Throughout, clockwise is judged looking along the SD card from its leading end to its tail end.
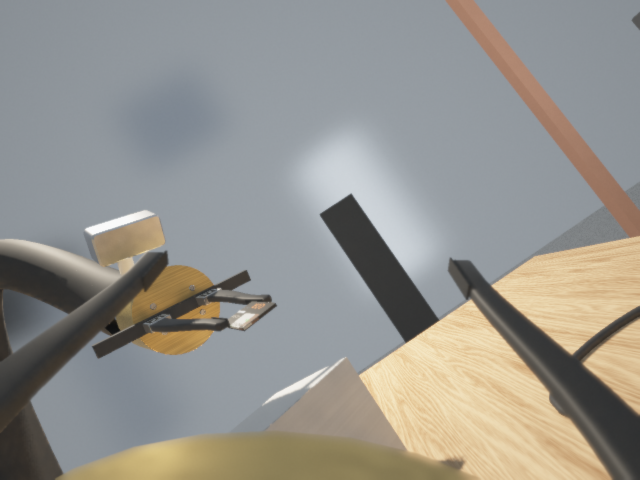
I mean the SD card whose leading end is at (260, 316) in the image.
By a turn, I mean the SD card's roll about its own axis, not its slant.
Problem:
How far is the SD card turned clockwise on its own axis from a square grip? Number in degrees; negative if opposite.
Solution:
-8
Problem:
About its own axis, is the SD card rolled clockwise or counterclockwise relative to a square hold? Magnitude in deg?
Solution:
8° counterclockwise
